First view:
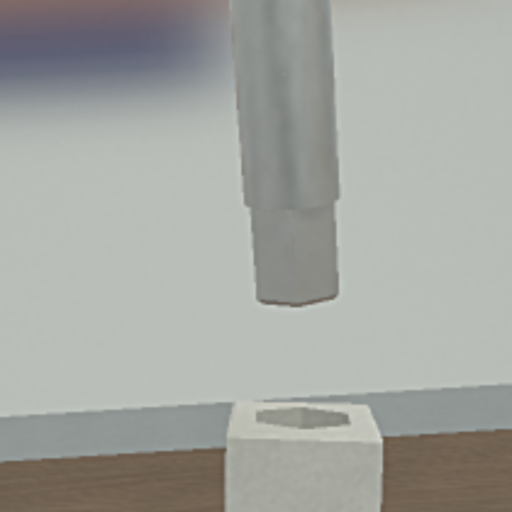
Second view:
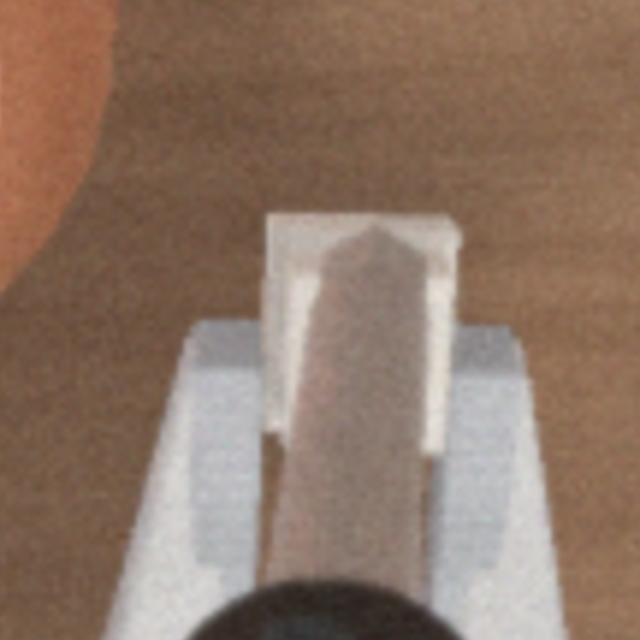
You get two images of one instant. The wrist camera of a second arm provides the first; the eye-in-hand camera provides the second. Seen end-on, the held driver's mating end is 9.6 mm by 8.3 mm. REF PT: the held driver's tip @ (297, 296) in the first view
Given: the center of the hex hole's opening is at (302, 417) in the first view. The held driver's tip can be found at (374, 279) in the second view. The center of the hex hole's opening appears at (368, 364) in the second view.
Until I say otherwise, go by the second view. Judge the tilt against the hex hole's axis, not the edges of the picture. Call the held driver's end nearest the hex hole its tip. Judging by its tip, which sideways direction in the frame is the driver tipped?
Right
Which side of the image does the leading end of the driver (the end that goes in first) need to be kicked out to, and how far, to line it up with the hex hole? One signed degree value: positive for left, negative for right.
5°
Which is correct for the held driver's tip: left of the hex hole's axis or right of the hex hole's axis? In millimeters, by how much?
left, 0.5 mm
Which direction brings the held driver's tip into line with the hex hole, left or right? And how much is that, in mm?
right, 0.5 mm
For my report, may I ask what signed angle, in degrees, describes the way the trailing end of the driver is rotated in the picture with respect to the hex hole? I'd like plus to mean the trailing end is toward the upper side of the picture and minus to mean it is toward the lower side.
-10°
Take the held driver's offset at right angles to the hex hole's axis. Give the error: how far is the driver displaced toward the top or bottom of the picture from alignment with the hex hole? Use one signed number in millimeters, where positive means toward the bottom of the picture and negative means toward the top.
-9.3 mm
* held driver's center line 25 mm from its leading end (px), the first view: (282, 46)
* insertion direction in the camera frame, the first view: [-0.02, 0.99, 0.15]
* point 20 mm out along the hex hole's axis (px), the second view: (382, 418)
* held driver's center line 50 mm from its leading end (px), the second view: (345, 545)
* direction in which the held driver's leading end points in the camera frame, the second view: [0.13, -0.53, 0.84]
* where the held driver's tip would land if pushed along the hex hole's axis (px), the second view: (366, 256)
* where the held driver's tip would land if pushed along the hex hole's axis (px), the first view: (294, 398)
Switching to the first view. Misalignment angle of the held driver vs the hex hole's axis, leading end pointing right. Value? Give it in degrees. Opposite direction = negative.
5
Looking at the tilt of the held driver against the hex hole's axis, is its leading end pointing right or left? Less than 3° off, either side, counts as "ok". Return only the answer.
right
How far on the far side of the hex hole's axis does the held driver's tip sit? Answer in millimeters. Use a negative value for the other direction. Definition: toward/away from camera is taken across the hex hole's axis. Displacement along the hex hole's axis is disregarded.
9.3
